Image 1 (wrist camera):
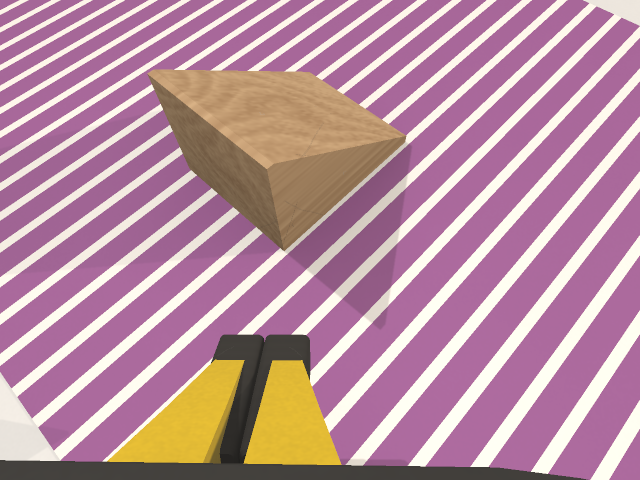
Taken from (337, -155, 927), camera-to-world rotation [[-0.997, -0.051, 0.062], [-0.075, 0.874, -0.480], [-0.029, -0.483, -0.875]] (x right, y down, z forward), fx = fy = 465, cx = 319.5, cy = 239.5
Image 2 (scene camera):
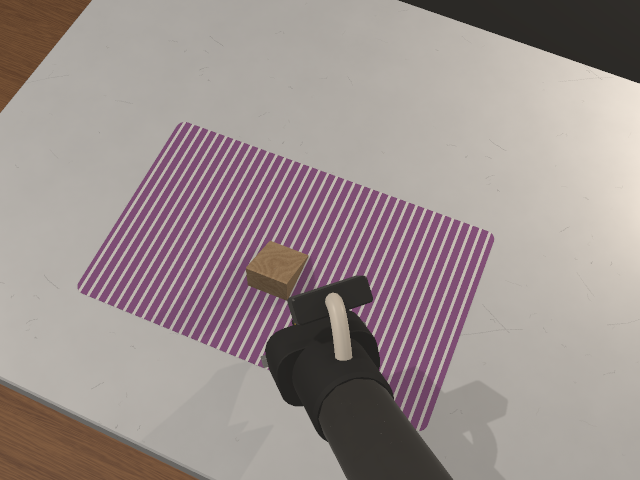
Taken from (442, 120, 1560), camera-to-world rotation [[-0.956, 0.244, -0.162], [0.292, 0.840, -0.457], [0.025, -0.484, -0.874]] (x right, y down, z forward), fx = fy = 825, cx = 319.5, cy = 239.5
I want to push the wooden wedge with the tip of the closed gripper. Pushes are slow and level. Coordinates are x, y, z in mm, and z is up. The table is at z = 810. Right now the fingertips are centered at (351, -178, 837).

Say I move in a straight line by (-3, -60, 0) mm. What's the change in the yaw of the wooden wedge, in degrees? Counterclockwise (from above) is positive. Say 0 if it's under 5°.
13

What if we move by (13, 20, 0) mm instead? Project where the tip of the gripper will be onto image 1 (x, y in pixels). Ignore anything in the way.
(177, 461)

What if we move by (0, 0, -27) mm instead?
(280, 382)

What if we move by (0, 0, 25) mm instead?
(244, 307)

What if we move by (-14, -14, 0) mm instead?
(342, 290)

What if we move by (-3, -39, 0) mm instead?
(300, 189)
